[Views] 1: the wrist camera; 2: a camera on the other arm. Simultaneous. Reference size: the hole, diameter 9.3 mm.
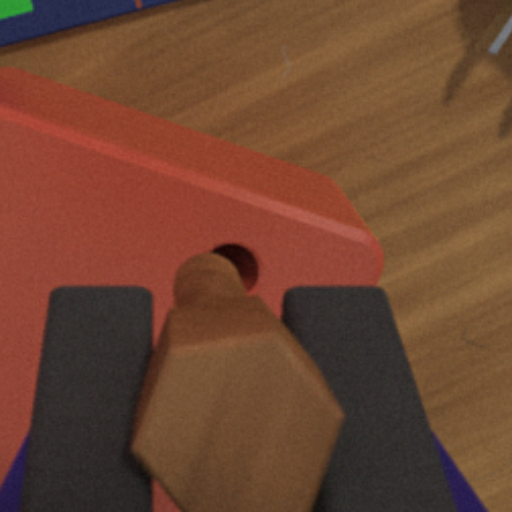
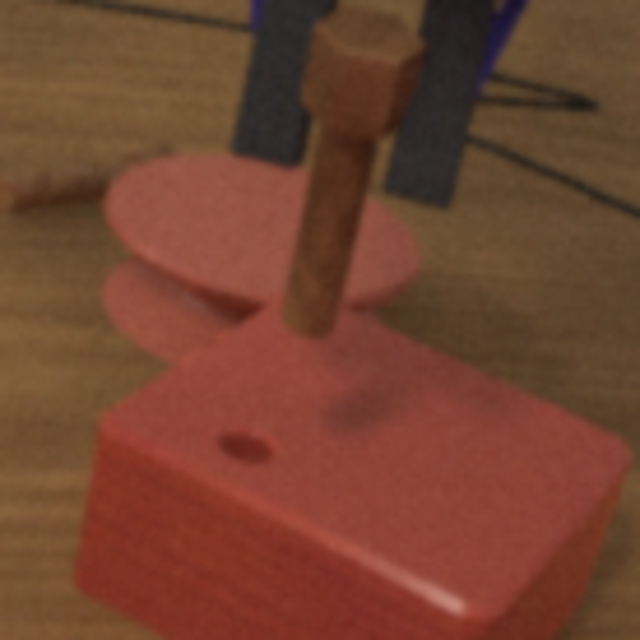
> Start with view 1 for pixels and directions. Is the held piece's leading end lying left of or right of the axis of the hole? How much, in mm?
Left, 3.6 mm
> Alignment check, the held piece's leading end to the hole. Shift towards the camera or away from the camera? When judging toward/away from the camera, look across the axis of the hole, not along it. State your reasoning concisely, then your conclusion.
View 1: leading end at (207, 287), hole at (230, 273)
View 2: leading end at (307, 320), hole at (247, 444)
Let g be the gap along the axis, d the offset away from view 1's camera, and s the offset to the right in view 1
s ≈ -3.6 mm
In view 1 it looks 1.1 mm out along the axis: 0.37 g + 0.93 d + 0.03 s = 1.1
In view 2 it looks 20.5 mm out along the axis: 0.86 g + 0.51 d - 0.06 s = 20.5
Solving: g = 29.9 mm, d = -10.6 mm
=> Away
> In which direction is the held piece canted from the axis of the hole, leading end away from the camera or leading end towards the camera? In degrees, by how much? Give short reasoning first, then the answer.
If it were straight, the held piece would be seen about 23° from end-on
It's seen about 12° from end-on
Its tail end leans 23 - 12 = 11° towards the camera, so its leading end points away from the camera
=> Away, 11 degrees
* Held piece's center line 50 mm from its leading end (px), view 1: (237, 431)
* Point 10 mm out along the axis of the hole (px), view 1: (236, 298)
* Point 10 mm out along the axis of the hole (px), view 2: (259, 393)
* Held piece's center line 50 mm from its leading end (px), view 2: (369, 36)
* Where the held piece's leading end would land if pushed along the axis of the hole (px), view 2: (269, 484)
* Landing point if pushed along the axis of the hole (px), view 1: (196, 212)
